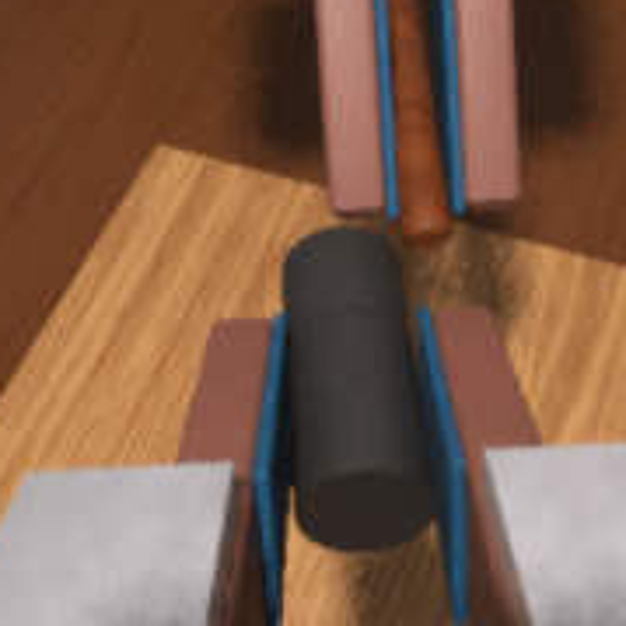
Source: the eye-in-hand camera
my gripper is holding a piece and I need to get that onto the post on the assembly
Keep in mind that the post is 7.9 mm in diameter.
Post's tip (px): (427, 240)
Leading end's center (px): (341, 269)
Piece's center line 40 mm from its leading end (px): (365, 503)
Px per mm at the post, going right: 7.0
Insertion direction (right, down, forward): [-0.06, -0.80, 0.60]
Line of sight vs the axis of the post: 53°
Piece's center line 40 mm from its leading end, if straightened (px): (361, 532)
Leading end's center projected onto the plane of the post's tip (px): (340, 260)
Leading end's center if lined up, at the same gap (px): (428, 249)
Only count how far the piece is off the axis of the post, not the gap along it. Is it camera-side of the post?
No.
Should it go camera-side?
Yes.
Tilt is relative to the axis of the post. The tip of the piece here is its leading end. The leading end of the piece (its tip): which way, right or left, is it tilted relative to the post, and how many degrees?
Left, 2°
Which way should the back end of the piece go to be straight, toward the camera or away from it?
Away from the camera, by 10°.
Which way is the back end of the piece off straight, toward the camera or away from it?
Toward the camera, by 10°.
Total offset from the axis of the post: 12.9 mm
